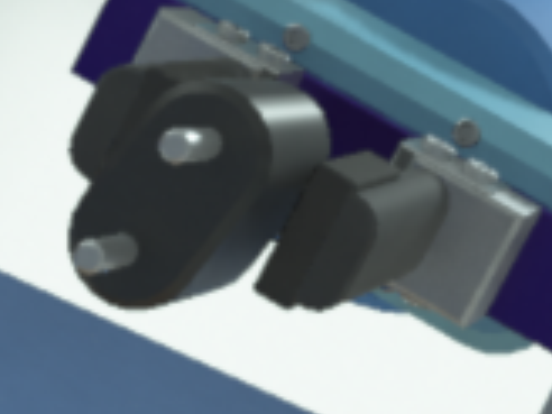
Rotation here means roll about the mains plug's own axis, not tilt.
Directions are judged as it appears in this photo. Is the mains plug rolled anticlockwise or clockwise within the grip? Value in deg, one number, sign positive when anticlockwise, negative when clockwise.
-10.2
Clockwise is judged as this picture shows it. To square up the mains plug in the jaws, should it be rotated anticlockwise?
Yes
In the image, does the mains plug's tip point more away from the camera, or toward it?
Toward
